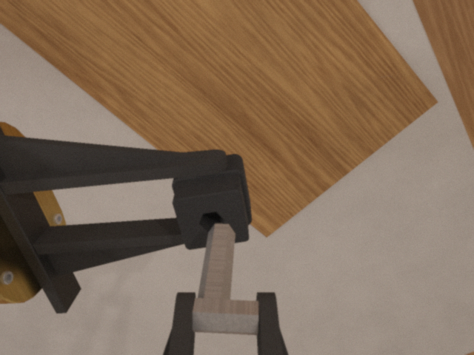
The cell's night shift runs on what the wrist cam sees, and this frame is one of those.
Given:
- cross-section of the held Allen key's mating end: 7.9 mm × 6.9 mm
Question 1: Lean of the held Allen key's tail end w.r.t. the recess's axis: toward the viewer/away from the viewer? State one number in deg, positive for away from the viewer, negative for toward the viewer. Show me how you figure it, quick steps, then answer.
If it were straight, the held Allen key would be seen about 37° from end-on
It's seen about 39° from end-on
Its tail end leans 39 - 37 = 2° away from the viewer, so its tip points toward the viewer
=> 2
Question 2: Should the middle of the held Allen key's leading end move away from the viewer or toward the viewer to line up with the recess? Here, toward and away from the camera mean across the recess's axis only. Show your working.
Tip at (222, 232), recess at (211, 221)
Gap along the axis ≈ 11.9 mm
Pushed straight in, it lands at (222, 209)
Its miss has a component of 12.5 px toward the viewer
Scale that way ≈ 2.54 px/mm
Offset = 12.5 / 2.54 = 4.9 mm
=> away
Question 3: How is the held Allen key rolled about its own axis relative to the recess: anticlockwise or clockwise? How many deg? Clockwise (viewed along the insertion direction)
clockwise, 11 degrees
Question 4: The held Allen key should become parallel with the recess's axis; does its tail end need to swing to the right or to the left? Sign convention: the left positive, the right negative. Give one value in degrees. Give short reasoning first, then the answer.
Tip at (222, 232)
30 mm back along its center line: (211, 315)
If it were straight, that would be at (220, 311)
The difference has a component of 8.1 px to the left
At about 4.37 px/mm, that's 8.1 / 4.37 = 1.9 mm
Its tail end leans asin(1.9 / 30) = 4° that way, so its tip points to the right
=> -4
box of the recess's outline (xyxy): [199, 211, 224, 231]
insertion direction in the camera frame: [-0.02, -0.48, 0.87]
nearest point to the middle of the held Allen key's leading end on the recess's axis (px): (210, 244)
